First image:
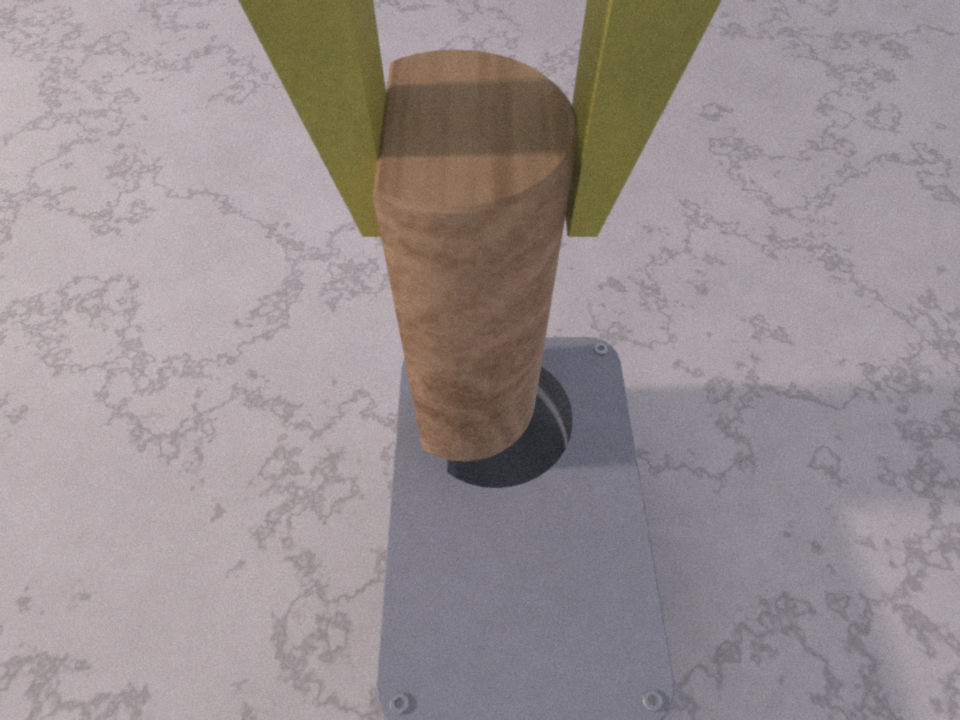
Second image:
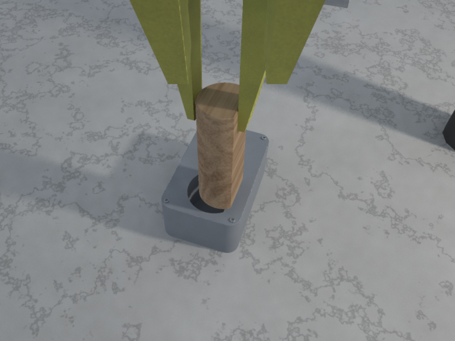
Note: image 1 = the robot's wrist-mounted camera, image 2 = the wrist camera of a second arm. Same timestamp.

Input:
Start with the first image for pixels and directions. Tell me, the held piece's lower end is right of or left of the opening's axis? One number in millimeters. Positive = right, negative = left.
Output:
-8.1
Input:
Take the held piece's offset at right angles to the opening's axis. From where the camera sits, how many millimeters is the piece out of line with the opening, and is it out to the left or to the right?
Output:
8.1 mm, to the left
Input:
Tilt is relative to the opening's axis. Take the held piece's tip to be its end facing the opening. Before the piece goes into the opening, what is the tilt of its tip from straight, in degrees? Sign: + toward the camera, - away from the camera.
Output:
-2.9°
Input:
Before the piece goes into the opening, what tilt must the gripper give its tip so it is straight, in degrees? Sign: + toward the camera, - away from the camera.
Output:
+2.9°
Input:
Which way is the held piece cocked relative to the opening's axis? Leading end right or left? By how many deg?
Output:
left, 1.7 deg
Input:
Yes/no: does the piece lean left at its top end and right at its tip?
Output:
no
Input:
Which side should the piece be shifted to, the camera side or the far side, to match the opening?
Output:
The camera side, 2.4 mm.
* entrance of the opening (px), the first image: [495, 416]
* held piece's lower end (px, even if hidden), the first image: [465, 397]
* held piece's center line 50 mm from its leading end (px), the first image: [460, 278]
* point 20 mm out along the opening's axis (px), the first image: [494, 376]
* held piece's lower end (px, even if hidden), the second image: [223, 190]
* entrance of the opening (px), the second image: [214, 191]
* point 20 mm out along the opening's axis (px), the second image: [214, 175]
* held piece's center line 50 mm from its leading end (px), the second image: [224, 142]
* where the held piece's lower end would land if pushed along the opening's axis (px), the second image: [223, 195]
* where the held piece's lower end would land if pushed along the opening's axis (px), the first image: [466, 410]
